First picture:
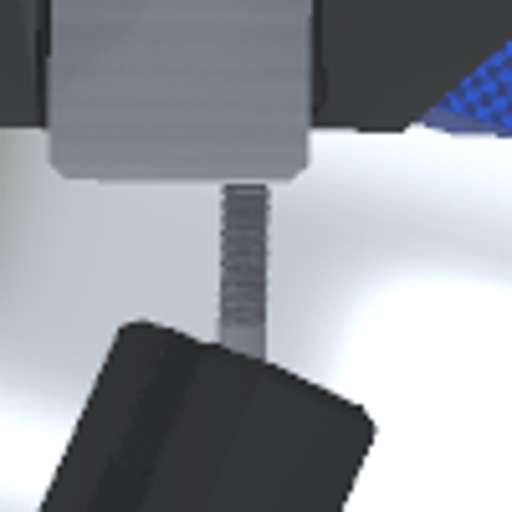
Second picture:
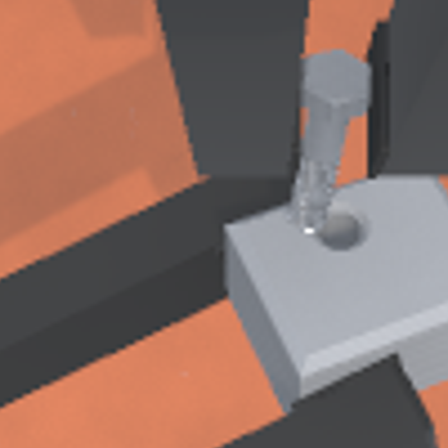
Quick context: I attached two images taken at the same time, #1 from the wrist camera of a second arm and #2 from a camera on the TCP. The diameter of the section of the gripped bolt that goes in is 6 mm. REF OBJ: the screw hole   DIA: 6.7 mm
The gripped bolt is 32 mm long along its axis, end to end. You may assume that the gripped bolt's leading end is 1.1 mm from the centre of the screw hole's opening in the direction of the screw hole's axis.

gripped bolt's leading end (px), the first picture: (245, 186)
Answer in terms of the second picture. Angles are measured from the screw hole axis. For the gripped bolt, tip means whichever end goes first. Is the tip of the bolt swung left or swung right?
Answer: It's swung left.
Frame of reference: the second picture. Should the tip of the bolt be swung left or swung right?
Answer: It should be swung right.
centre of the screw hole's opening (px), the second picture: (340, 225)
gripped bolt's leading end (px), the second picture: (308, 218)
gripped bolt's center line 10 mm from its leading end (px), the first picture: (243, 270)
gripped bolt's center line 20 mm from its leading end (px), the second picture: (325, 130)
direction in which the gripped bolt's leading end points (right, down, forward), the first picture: [0.00, -0.98, -0.21]
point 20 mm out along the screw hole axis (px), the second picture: (347, 144)
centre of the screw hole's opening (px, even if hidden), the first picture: (221, 175)
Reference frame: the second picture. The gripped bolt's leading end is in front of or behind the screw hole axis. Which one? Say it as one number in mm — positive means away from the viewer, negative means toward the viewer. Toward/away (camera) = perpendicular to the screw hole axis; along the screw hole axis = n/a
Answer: 0.2
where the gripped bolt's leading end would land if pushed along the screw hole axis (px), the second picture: (307, 222)
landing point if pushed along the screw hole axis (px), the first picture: (246, 177)
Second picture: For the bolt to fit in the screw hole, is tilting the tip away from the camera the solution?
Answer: Yes
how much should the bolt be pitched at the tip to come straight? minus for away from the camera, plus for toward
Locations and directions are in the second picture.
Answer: -3.2°
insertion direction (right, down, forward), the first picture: [0.01, -0.99, -0.11]
